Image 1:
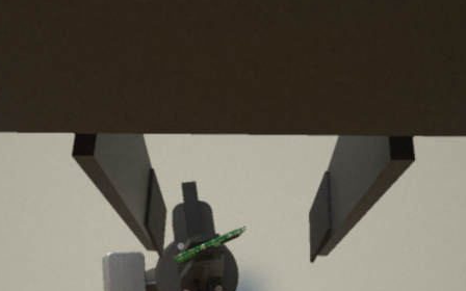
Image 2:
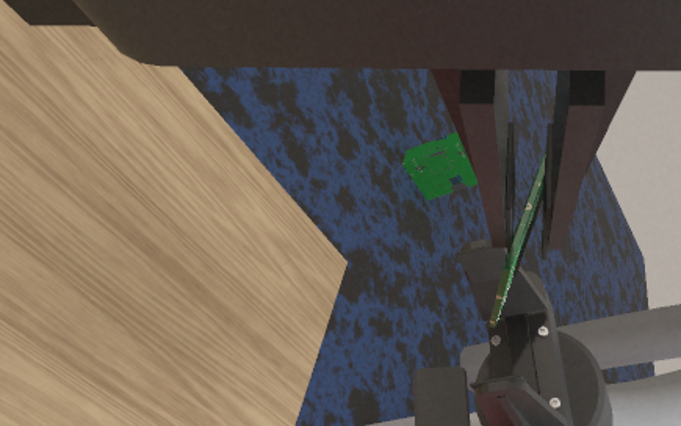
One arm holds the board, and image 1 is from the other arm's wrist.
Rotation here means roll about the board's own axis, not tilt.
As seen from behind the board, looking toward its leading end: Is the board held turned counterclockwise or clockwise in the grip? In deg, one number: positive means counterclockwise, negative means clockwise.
-16
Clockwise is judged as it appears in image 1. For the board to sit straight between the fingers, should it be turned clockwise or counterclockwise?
clockwise
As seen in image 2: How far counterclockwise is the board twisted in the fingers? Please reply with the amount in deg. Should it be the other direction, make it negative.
-16
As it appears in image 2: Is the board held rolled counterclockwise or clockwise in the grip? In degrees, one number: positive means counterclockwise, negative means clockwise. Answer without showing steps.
-16
